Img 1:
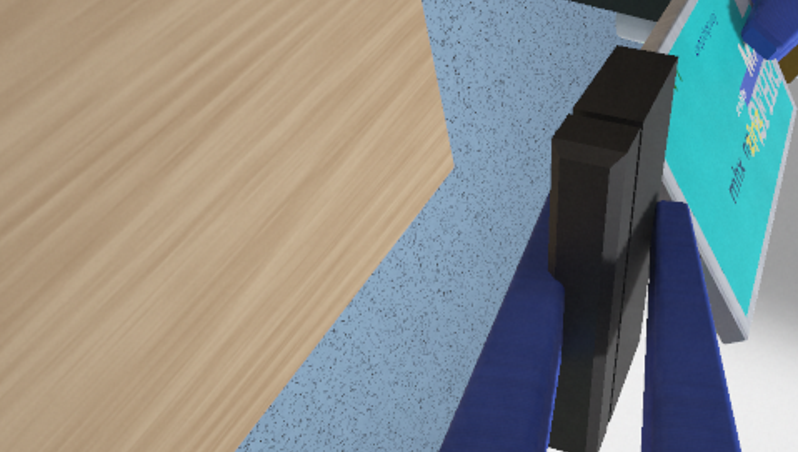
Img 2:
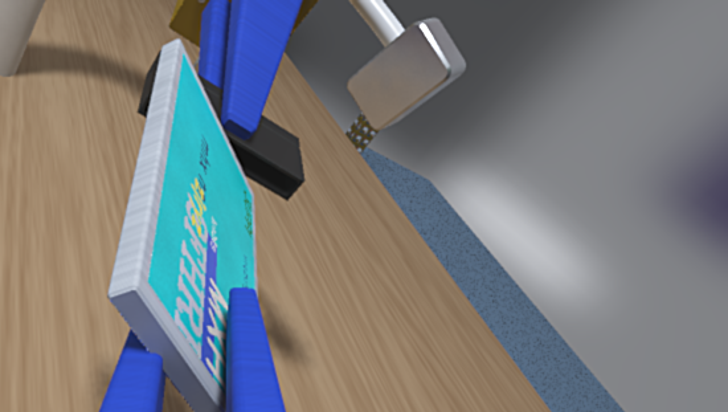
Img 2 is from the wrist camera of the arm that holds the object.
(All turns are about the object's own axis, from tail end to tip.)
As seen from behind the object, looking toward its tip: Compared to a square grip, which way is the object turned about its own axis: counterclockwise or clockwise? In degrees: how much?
28 degrees counterclockwise

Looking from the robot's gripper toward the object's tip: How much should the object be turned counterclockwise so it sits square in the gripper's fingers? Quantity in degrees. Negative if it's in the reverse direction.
-28
